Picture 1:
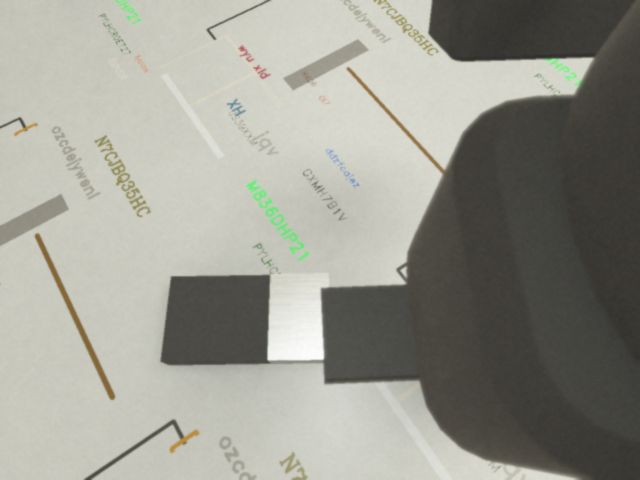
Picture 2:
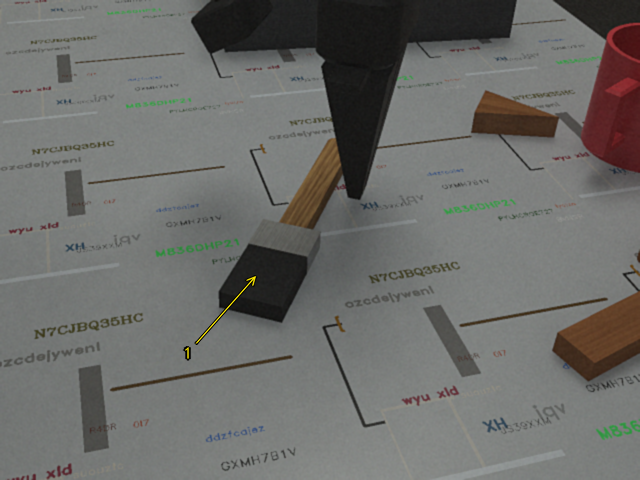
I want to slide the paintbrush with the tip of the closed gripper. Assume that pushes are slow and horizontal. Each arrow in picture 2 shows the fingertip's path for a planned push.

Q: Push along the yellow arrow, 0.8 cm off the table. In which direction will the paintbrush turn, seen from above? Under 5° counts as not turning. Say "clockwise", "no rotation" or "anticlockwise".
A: no rotation

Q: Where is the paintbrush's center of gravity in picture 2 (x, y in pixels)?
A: [294, 228]
